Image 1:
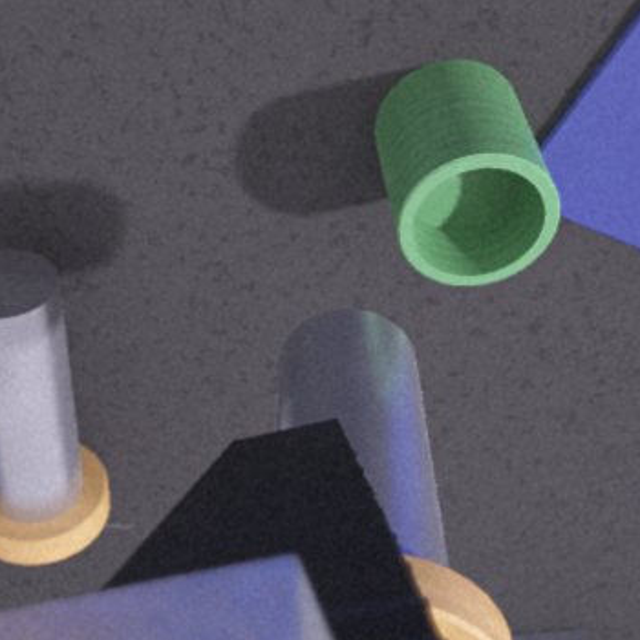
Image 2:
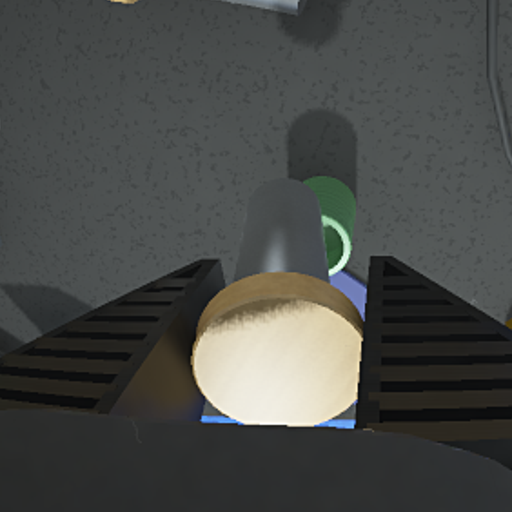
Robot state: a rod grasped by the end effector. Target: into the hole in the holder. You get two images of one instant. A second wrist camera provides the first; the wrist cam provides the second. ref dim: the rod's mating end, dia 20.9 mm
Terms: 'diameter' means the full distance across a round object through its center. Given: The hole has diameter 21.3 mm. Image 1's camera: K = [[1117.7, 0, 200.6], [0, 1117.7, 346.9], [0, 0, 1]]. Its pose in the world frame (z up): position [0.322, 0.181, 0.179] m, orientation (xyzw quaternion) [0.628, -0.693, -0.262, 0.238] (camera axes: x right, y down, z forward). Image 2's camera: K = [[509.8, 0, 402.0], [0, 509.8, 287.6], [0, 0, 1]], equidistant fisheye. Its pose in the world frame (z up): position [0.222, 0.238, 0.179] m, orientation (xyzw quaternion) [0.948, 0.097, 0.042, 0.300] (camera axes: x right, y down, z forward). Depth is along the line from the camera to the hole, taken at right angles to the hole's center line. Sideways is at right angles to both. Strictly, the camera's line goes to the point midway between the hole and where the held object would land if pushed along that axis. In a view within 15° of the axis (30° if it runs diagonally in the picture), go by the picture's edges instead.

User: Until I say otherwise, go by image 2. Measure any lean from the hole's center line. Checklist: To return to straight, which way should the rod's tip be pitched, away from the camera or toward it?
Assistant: The tip should be pitched 5° toward the camera.
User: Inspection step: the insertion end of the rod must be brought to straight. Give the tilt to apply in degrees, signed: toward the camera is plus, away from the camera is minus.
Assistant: 5°
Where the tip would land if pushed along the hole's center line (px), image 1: [333, 274]
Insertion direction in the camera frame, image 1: [0.00, -0.66, 0.75]
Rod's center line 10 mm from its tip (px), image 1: [348, 406]
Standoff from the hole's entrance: 23.1 mm
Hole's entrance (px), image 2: [312, 247]
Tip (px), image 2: [283, 213]
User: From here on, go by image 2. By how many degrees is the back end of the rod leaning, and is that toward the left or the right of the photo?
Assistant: 9°, toward the right.
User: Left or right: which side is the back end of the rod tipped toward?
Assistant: Right
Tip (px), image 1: [346, 368]
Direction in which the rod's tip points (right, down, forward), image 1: [0.08, -0.54, 0.84]
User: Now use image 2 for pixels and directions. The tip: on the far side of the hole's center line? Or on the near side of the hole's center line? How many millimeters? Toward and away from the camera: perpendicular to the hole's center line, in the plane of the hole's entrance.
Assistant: 22.0 mm to the near side
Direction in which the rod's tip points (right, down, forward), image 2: [-0.19, -0.55, 0.82]
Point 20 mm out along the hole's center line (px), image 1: [503, 302]
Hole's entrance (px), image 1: [478, 224]
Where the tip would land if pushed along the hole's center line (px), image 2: [296, 180]
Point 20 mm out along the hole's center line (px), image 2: [304, 280]
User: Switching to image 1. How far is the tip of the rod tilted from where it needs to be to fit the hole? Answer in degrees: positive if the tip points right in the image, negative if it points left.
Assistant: +2°
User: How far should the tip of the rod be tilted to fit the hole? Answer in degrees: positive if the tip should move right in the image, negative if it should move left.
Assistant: -2°
